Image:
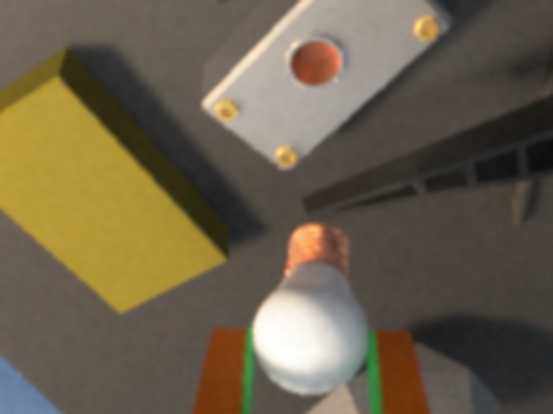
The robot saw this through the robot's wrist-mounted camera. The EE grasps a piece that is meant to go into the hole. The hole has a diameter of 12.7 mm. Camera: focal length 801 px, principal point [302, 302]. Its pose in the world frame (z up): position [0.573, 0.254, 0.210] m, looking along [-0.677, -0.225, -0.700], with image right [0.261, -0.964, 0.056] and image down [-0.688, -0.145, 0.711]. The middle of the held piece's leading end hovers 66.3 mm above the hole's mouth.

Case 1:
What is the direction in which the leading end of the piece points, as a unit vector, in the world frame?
[0.03, -0.13, -0.99]
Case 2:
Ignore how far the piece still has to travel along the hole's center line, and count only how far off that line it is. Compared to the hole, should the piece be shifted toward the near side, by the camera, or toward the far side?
Toward the near side, 2 mm.
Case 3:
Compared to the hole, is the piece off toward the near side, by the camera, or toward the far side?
Toward the far side, 2 mm.
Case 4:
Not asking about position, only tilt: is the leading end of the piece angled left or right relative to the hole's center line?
right
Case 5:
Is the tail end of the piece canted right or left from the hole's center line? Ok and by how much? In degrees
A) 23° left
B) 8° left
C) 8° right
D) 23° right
B
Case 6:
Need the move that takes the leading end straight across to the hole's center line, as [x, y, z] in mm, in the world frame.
[3.6, -2.7, 0.0]
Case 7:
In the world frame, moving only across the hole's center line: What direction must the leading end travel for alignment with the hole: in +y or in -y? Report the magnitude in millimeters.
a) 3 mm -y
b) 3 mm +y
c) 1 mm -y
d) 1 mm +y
a
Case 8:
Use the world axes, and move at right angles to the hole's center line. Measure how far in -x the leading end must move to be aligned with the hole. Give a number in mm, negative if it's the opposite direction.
-4
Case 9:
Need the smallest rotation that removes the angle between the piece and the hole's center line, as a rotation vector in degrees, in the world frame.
[8, 2, 0]
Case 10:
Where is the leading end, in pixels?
[319, 244]
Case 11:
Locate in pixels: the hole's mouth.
[315, 63]
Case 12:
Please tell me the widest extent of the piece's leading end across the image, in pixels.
58 px
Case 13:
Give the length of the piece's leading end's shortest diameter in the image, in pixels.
44 px
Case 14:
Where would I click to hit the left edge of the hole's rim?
[290, 67]
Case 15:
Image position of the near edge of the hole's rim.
[312, 40]
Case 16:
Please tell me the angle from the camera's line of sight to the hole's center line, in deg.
29°
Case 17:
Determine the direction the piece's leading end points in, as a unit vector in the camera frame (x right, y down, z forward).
[0.08, -0.70, 0.71]
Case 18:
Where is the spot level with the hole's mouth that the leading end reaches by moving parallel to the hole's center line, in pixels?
[301, 74]
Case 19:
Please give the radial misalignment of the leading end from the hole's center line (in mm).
5 mm
